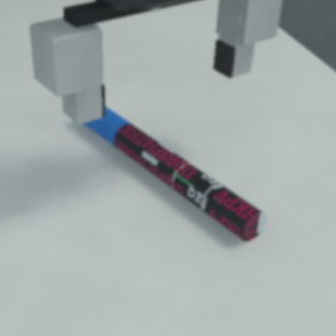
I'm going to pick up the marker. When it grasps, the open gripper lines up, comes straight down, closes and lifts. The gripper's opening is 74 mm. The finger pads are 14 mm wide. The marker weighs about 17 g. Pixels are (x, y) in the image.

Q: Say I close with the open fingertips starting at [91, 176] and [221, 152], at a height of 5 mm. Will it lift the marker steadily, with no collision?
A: Yes
